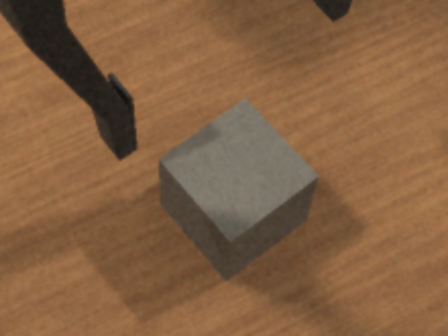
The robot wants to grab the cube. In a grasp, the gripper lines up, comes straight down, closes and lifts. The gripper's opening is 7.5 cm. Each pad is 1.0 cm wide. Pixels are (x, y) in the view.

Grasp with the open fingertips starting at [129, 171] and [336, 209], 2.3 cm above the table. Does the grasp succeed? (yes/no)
yes
